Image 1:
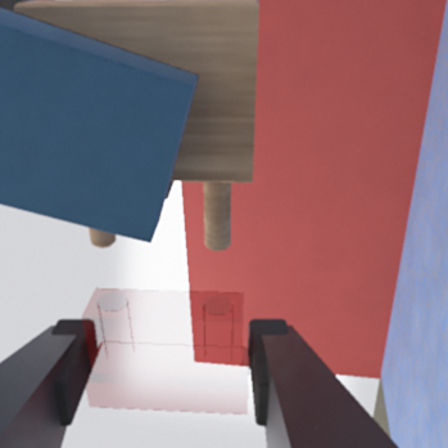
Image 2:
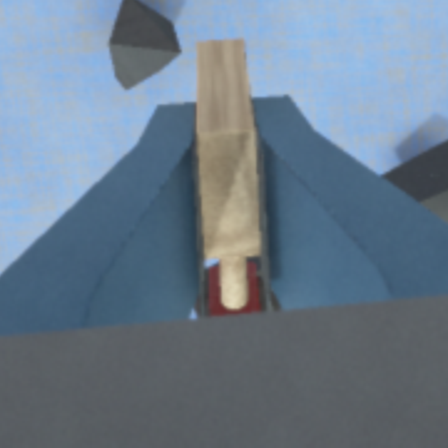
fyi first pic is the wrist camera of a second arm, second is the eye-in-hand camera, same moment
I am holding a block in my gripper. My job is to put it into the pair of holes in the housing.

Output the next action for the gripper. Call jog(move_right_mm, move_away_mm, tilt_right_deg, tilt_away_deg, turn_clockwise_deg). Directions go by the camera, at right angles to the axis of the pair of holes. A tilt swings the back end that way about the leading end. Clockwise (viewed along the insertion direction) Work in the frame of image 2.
jog(0.0, 0.0, 0, 0, 0)
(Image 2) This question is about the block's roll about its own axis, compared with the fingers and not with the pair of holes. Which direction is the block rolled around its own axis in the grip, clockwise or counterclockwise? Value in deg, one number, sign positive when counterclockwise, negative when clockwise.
0
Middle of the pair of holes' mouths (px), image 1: (165, 302)
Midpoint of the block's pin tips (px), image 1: (160, 245)
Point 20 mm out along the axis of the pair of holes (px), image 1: (157, 205)
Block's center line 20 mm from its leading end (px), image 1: (151, 130)
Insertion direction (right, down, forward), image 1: [0.01, 0.83, 0.55]
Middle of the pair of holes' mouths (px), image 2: (235, 317)
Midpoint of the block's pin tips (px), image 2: (232, 261)
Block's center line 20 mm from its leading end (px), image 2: (227, 167)
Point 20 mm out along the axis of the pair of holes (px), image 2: (230, 227)
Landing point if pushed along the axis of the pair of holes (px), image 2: (235, 317)
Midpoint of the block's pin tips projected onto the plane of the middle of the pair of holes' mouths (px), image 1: (165, 302)
